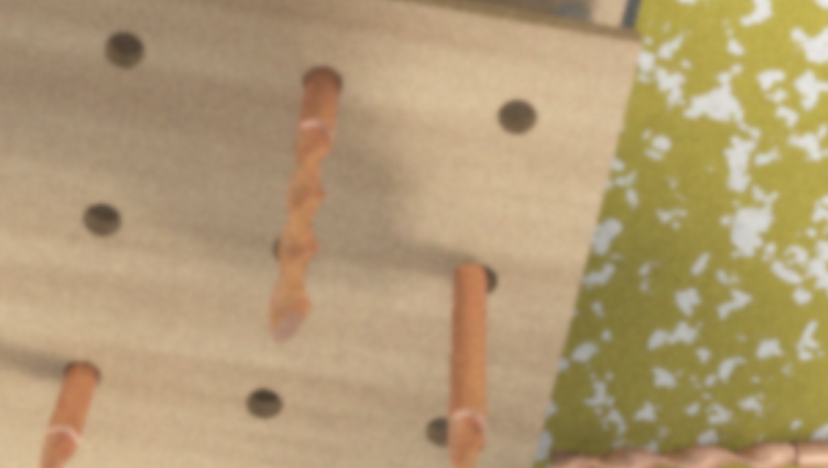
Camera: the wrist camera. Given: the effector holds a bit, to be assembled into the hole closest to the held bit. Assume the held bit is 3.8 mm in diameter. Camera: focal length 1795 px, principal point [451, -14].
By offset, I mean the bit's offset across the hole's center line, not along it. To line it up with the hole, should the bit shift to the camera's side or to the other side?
the other side
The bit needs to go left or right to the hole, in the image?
Right
